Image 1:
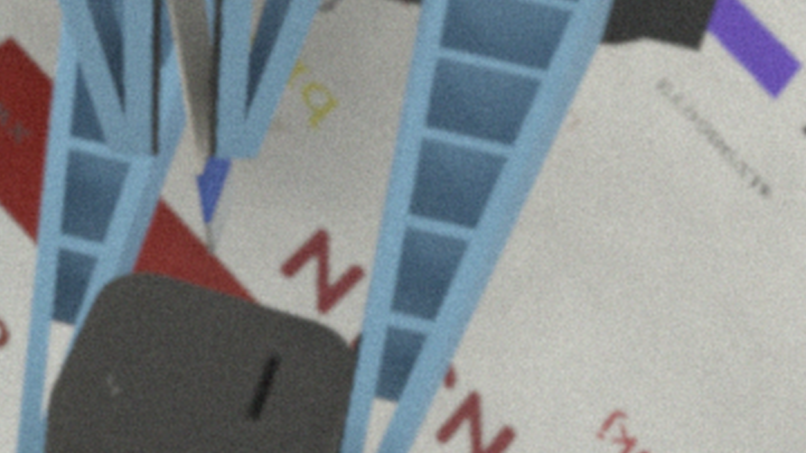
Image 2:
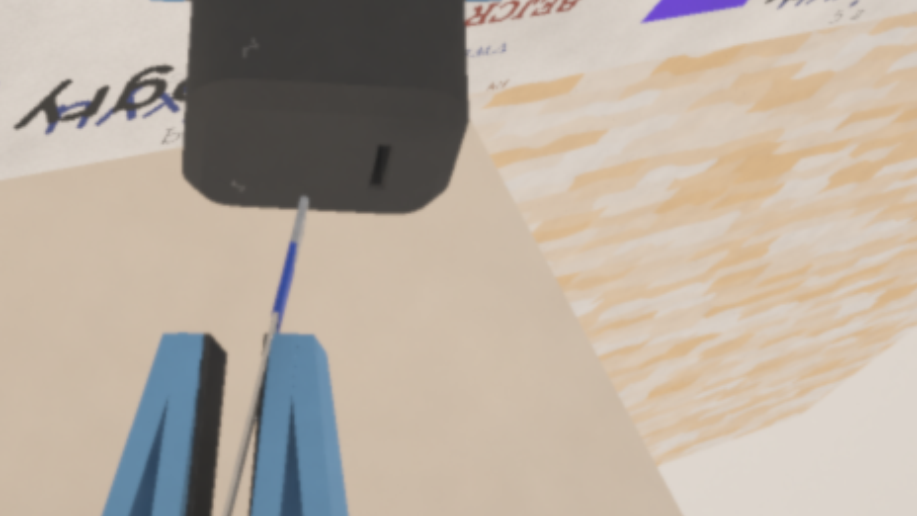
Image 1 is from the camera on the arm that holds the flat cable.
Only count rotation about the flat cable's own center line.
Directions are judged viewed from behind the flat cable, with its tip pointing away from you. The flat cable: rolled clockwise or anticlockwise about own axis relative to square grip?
Clockwise
